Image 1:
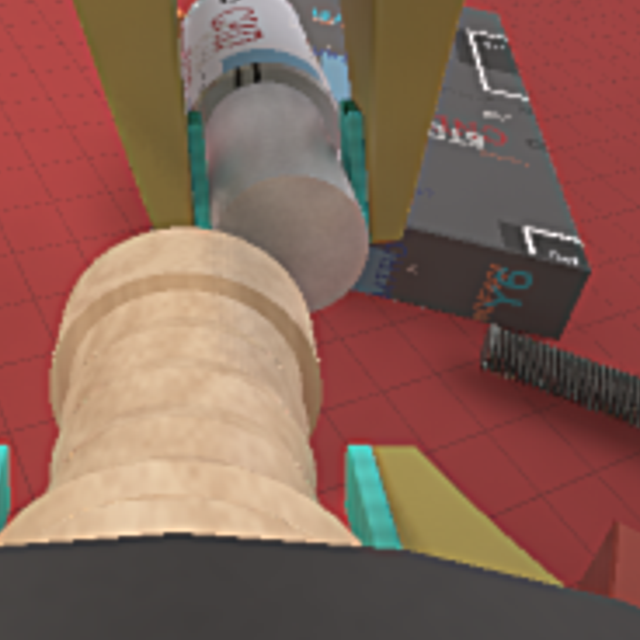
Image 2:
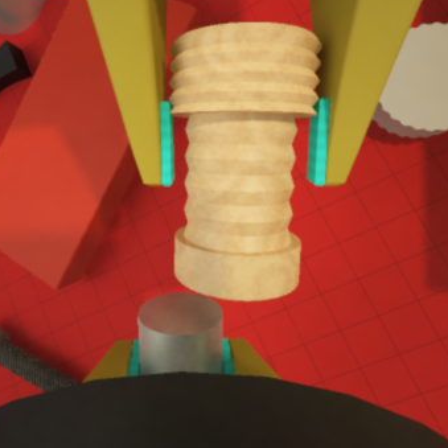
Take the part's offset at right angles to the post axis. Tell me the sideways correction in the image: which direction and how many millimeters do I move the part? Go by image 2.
Left, 11.9 mm

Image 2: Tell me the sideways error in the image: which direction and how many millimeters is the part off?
Right, 11.9 mm

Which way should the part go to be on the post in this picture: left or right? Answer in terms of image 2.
left

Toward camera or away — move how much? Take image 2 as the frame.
8.4 mm toward the camera.

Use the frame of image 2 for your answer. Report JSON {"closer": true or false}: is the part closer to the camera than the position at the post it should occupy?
{"closer": false}

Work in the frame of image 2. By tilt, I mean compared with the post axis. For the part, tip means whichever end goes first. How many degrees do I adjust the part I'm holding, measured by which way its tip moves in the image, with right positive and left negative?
2°
